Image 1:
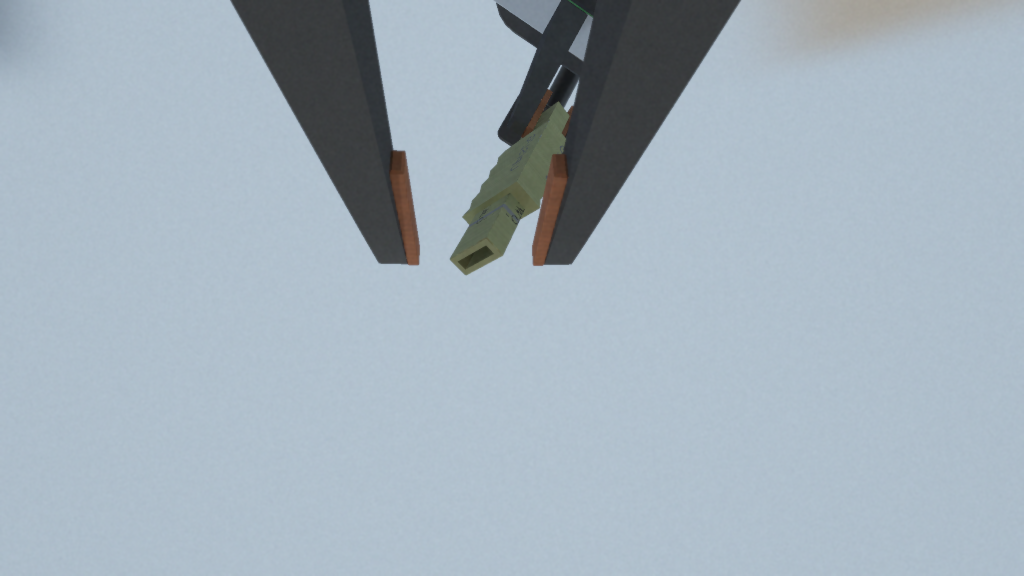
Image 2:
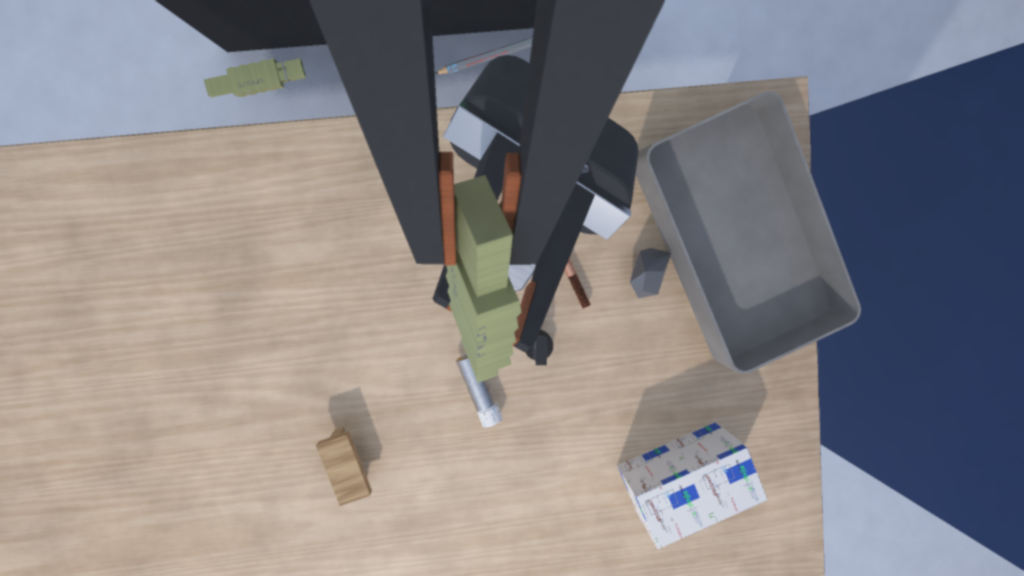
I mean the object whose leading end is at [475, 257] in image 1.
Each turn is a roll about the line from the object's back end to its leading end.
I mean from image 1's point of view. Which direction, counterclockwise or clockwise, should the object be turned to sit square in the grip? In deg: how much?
20° counterclockwise
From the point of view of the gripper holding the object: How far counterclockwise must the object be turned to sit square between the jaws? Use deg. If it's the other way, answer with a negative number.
-20
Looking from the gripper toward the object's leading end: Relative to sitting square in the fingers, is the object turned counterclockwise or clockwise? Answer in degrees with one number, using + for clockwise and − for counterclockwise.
-20
